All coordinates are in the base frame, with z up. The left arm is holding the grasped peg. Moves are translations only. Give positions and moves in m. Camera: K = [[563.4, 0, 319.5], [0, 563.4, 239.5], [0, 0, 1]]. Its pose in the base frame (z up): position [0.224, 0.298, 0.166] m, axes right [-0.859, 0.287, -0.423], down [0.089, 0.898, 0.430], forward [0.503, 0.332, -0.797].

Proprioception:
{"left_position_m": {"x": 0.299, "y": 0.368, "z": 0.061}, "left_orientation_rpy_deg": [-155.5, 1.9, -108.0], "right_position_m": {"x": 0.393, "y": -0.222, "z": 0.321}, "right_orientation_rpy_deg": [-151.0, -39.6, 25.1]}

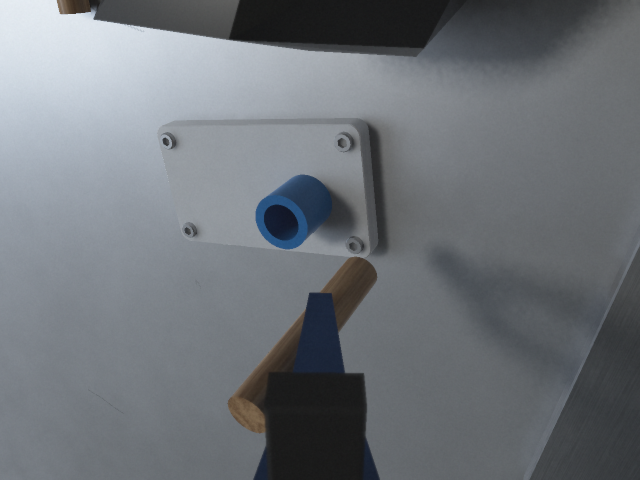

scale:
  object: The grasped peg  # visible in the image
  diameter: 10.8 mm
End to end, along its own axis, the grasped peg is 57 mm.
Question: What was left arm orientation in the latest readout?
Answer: [-155.5, 1.9, -108.0]
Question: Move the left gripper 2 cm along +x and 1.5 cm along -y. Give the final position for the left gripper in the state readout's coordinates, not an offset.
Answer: {"x": 0.319, "y": 0.353, "z": 0.061}
